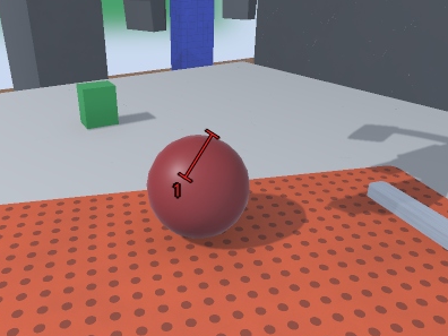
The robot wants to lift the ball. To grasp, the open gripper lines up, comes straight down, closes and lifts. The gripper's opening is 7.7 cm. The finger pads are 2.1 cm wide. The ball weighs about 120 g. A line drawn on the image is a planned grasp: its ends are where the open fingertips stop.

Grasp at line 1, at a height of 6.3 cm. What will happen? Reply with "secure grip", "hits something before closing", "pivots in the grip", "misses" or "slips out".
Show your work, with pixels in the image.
Open fingertips: (185, 177) and (212, 134)
Way in: clear.
The fingers overlap it by 1.1 cm from their tips.
They meet a corner or a slope.
That's too steep for friction to hold.
Answer: slips out
